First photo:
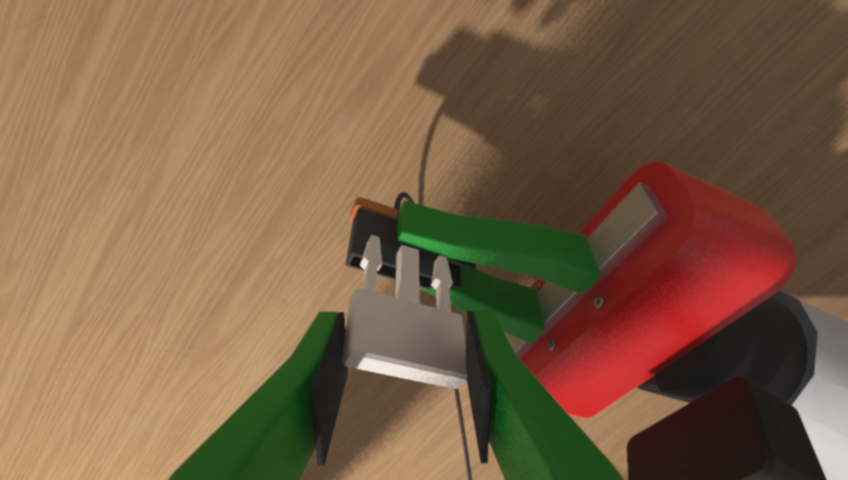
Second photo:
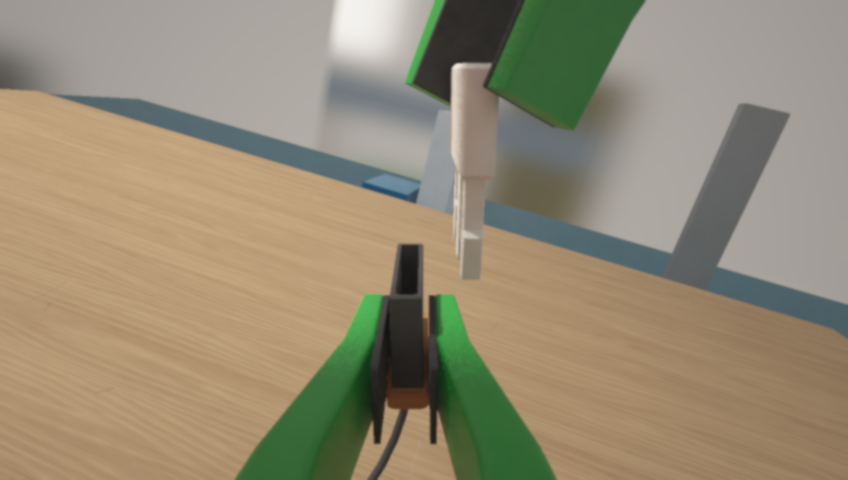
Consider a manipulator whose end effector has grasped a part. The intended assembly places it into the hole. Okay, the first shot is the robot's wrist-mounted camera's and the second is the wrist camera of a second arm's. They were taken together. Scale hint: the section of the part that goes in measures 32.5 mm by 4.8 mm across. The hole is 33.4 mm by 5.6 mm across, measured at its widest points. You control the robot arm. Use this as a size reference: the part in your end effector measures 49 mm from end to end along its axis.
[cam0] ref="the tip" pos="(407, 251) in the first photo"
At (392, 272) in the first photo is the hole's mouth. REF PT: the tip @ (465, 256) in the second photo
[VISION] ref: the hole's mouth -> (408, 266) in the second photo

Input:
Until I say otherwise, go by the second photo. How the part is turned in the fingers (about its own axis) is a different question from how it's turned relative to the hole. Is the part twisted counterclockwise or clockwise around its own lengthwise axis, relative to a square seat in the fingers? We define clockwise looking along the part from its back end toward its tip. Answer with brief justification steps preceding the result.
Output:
Across its tip, its midline runs from (456, 256) to (474, 256)
Square in the fingers, that would run from (457, 257) to (472, 254)
So it's rolled about 24° clockwise
So: clockwise
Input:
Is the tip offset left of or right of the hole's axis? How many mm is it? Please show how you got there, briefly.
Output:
Tip at (465, 256), hole at (408, 266)
Gap along the axis ≈ 3.0 mm
Pushed straight in, it lands at (465, 266)
Its miss has a component of 56.4 px right
Scale that way ≈ 3.63 px/mm
Offset = 56.4 / 3.63 = 15.5 mm
So: right, 15.5 mm
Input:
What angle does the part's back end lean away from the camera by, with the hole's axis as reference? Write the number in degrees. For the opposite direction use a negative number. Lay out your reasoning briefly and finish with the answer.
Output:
If it were straight, the part would be seen about 67° from end-on
It's seen about 67° from end-on
Its back end leans 67 - 67 = 0°
So: 0
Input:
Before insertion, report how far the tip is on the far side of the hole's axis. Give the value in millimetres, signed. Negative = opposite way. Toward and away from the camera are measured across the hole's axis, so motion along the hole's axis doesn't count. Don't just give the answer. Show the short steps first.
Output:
The second photo: tip at (465, 256), hole at (408, 266)
The first photo: tip at (407, 251), hole at (392, 272)
Let g be the gap along the axis, d the offset away from the second photo's camera, and s the offset to the right in the second photo
s ≈ 15.5 mm
In the second photo it looks 2.6 mm out along the axis: 0.91 g + 0.41 d - 0.03 s = 2.6
In the first photo it looks 4.9 mm across the axis (right is positive): -0.93 d + 0.36 s = 4.9
Solving: g = 3.0 mm, d = 0.7 mm
So: 0.7
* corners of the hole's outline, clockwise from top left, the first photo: (353, 255), (435, 279), (429, 288), (349, 265)
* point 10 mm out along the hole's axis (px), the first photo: (391, 292)
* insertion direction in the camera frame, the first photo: [-0.01, -0.68, 0.74]
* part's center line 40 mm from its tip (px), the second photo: (471, 103)
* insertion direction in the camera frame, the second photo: [0.00, 0.94, 0.35]
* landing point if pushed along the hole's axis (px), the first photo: (407, 245)
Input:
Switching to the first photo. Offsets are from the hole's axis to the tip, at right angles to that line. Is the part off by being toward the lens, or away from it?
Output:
Toward the lens, 14.7 mm.
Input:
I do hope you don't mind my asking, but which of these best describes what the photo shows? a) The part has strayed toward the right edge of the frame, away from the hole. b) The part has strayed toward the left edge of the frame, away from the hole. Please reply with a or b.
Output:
a
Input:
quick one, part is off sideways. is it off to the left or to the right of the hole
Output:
to the right
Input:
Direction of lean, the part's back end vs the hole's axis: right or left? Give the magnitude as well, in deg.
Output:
right, 1 degree
